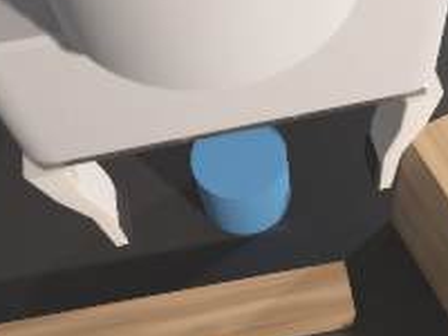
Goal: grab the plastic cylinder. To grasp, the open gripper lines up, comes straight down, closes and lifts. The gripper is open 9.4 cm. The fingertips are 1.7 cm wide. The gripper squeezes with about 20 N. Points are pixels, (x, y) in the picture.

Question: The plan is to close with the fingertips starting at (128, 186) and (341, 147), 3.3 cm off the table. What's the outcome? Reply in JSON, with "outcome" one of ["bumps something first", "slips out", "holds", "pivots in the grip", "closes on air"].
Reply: {"outcome": "holds"}
